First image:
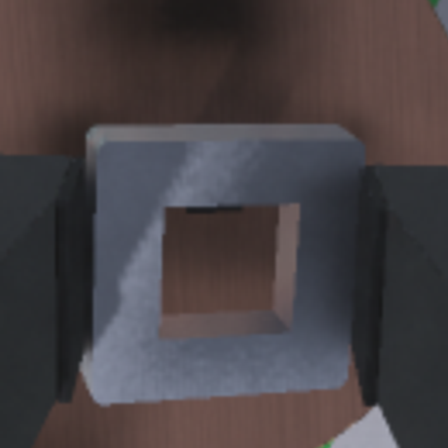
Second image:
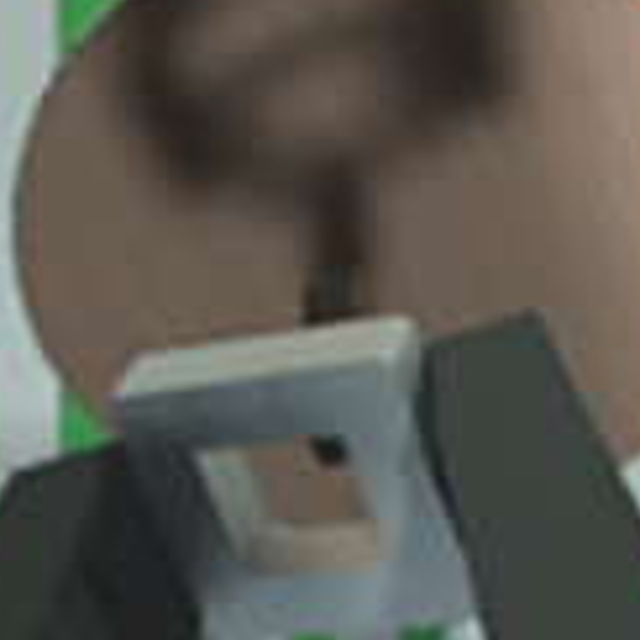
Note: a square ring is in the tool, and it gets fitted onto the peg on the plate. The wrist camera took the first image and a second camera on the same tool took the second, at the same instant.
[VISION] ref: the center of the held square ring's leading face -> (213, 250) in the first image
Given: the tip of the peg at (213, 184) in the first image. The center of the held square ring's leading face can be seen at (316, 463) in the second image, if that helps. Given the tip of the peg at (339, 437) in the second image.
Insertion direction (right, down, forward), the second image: [-0.02, -0.54, 0.84]
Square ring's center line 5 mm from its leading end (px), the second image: (300, 496)
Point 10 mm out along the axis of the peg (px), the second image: (338, 508)
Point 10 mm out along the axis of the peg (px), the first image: (214, 195)
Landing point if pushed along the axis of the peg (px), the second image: (318, 393)
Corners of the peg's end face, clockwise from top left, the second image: (296, 425), (355, 404), (381, 449), (323, 469)
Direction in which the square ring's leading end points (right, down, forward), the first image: [-0.32, -0.31, 0.89]
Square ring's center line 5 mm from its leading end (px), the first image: (224, 265)
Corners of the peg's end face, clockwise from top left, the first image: (182, 157), (239, 154), (243, 211), (186, 214)
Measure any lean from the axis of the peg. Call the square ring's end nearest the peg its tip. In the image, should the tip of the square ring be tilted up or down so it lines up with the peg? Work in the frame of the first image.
down
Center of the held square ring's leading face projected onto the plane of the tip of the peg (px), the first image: (211, 236)
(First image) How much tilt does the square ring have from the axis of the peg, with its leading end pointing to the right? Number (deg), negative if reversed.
-13
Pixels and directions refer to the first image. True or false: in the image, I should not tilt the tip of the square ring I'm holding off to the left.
True
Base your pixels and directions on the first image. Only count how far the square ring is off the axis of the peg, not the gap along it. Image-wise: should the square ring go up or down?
Up
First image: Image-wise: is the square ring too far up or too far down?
Too far down
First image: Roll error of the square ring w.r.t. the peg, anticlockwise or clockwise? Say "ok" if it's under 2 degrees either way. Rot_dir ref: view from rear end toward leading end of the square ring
Clockwise
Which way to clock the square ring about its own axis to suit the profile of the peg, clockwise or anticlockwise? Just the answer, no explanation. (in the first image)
Anticlockwise
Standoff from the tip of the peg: 10 mm
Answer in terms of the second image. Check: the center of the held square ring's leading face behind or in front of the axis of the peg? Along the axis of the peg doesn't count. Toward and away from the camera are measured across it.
In front
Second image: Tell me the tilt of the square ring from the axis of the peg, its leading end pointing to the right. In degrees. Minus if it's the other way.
16
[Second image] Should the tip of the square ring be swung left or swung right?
It should be swung left.
